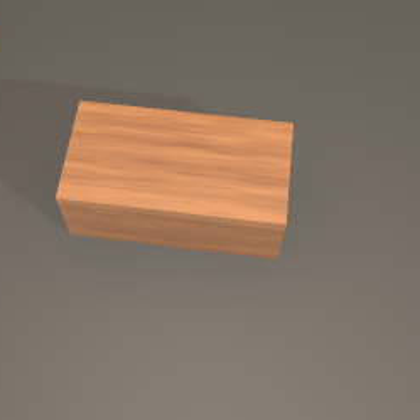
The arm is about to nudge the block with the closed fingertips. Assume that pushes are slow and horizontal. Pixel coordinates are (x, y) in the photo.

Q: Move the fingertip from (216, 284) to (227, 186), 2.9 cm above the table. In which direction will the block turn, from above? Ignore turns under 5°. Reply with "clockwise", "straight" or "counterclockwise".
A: counterclockwise
